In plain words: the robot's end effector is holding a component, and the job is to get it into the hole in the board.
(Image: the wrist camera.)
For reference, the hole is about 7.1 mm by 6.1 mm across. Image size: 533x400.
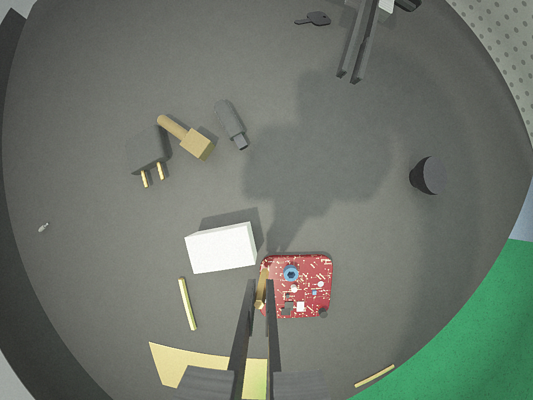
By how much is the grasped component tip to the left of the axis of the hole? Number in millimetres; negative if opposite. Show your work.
Tip at (265, 271), hole at (291, 274)
Gap along the axis ≈ 0.3 mm
Pushed straight in, it lands at (265, 271)
Its miss has a component of 25.4 px left
Scale that way ≈ 1.24 px/mm
Offset = 25.4 / 1.24 = 20.5 mm
=> 20.5
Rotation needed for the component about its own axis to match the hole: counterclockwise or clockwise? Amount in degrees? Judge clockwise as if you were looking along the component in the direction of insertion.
Can't tell exactly from this view: somewhere between 20° clockwise and 12° counterclockwise. A closer look or another angle would help.
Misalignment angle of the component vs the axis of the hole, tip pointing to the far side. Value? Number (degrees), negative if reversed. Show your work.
Tip at (265, 271)
50 mm back along its center line: (259, 299)
If it were straight, that would be at (264, 299)
The difference has a component of 0.8 px to the near side
At about 1.49 px/mm, that's 0.8 / 1.49 = 0.5 mm
Its tail end leans asin(0.5 / 50) = 1° that way, so its tip points to the far side
=> 1
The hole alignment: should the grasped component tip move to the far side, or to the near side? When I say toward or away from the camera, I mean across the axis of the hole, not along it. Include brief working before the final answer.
Tip at (265, 271), hole at (291, 274)
Gap along the axis ≈ 0.3 mm
Pushed straight in, it lands at (265, 271)
Its miss has a component of 7.6 px to the near side
Scale that way ≈ 1.14 px/mm
Offset = 7.6 / 1.14 = 6.7 mm
=> Far side
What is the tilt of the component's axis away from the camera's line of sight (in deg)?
20°
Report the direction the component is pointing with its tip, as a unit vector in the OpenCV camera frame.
[0.05, 0.00, 1.00]
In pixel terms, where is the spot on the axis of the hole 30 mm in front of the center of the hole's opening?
(296, 289)
